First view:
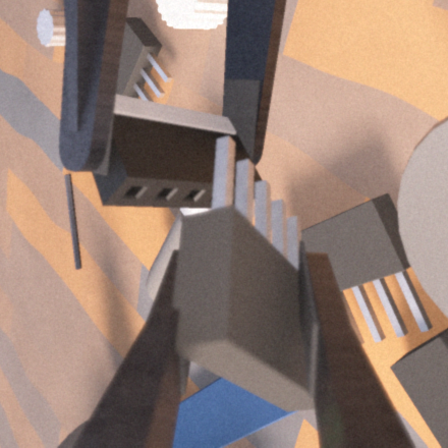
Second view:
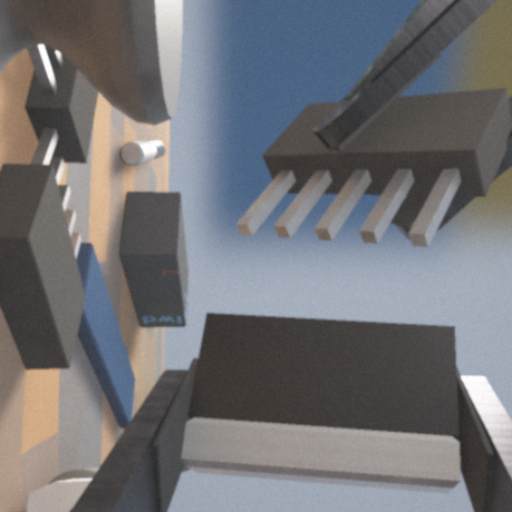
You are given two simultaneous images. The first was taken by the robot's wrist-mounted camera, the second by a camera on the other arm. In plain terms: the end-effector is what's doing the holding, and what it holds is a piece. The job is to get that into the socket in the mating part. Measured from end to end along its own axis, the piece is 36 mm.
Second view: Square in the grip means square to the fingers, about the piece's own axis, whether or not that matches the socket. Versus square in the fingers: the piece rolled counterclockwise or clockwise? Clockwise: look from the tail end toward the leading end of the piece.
counterclockwise
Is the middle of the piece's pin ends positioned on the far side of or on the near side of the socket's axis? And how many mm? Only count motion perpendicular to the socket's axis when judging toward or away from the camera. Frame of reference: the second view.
17 mm to the near side
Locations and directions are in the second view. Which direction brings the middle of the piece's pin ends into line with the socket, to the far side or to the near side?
far side
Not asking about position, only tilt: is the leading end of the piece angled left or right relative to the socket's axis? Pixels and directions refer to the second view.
left
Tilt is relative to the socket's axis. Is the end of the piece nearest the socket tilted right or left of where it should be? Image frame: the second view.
left
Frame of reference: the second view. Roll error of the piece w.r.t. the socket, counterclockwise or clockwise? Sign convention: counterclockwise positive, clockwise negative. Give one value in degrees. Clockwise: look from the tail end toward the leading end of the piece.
-22
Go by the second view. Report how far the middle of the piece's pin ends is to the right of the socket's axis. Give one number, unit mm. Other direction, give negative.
-2
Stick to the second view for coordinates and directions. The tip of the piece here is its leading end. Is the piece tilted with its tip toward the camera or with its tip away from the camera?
It's tilted 15° with its tip toward the camera.
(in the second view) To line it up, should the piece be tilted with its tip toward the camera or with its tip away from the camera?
Tilt it 15° with its tip away from the camera.
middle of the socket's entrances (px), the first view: (193, 195)
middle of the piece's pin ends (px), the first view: (263, 184)
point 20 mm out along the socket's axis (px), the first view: (230, 278)
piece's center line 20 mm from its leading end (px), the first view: (262, 283)
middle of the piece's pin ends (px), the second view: (323, 234)
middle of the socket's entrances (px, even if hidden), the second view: (329, 328)
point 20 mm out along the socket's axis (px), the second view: (337, 227)
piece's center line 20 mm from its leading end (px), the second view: (372, 162)
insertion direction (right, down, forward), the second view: [-0.08, 0.86, -0.50]
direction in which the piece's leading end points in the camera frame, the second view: [-0.45, 0.62, -0.64]
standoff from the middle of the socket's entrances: 9 mm
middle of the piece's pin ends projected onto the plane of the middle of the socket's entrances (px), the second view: (318, 290)
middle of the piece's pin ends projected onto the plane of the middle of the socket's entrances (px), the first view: (243, 147)
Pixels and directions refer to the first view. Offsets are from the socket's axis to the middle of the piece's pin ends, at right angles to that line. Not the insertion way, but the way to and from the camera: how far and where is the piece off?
9 mm too close to the camera
